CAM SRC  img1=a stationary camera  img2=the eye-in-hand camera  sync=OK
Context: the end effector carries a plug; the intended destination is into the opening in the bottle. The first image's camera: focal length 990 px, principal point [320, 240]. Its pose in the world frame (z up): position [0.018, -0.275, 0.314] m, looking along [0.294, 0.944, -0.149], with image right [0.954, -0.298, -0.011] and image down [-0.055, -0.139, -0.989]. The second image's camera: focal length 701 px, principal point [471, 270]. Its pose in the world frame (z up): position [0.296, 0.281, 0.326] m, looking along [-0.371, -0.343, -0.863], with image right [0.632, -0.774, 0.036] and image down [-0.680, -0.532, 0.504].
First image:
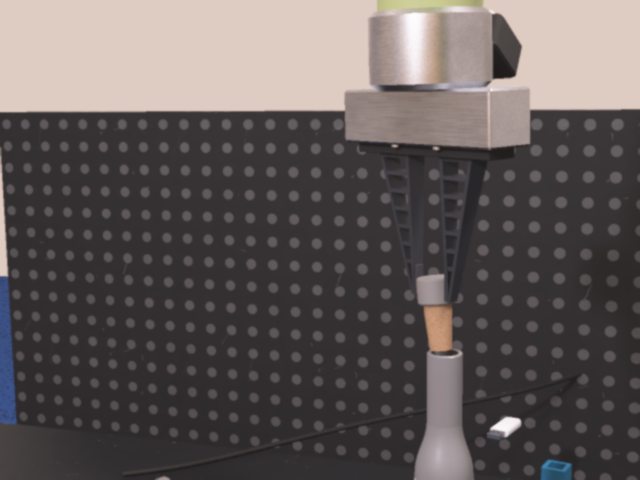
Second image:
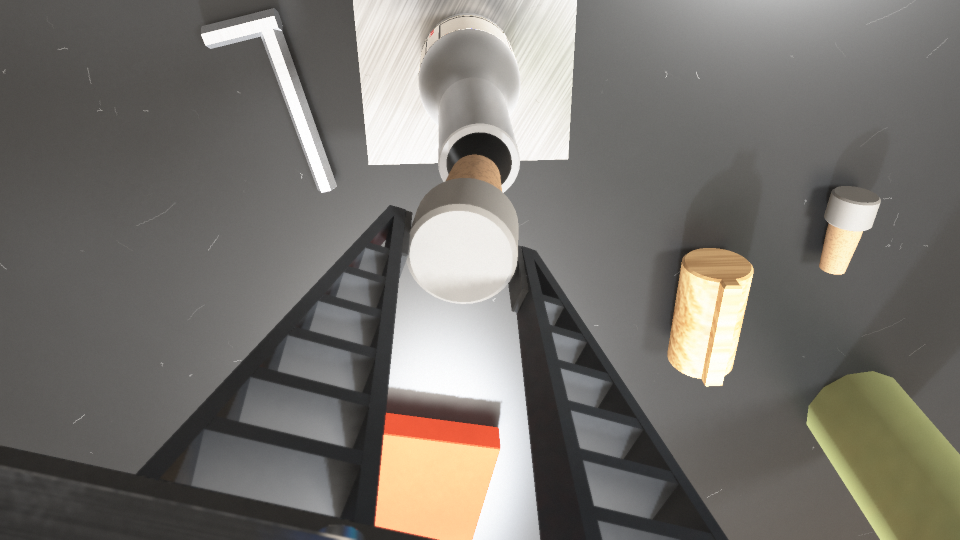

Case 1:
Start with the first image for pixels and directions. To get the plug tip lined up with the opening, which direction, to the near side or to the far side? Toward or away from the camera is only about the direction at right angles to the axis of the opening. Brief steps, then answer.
The first image: leading end at [441, 349], opening at [444, 352]
The second image: leading end at [475, 178], opening at [479, 163]
Let g be the gap along the axis, d the offset away from the first image's camera, and s the offset to the right in the first image
s ≈ -2.3 mm
In the first image it looks 1.9 mm out along the axis: 0.97 g + 0.26 d = 1.9
In the second image it looks 3.5 mm out along the axis: 0.37 g - 0.88 d - 0.31 s = 3.5
Solving: g = 2.5 mm, d = -2.1 mm
Answer: far side

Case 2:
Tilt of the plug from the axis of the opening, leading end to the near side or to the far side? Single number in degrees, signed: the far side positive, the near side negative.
-4

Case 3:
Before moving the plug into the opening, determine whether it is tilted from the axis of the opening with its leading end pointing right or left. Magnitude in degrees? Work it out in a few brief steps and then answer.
Leading end at [441, 349]
30 mm back along its center line: [436, 297]
If it were straight, that would be at [441, 298]
The difference has a component of 4.5 px left
At about 1.76 px/mm, that's 4.5 / 1.76 = 2.6 mm
Its rear end leans asin(2.6 / 30) = 5° that way, so its leading end points right
Answer: 5° right
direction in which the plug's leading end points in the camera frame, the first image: [0.09, 0.99, 0.07]
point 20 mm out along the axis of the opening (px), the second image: [483, 197]
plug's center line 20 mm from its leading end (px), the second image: [469, 211]
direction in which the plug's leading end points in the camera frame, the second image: [0.07, -0.48, 0.87]
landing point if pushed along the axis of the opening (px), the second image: [474, 174]
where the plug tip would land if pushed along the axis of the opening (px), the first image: [440, 353]
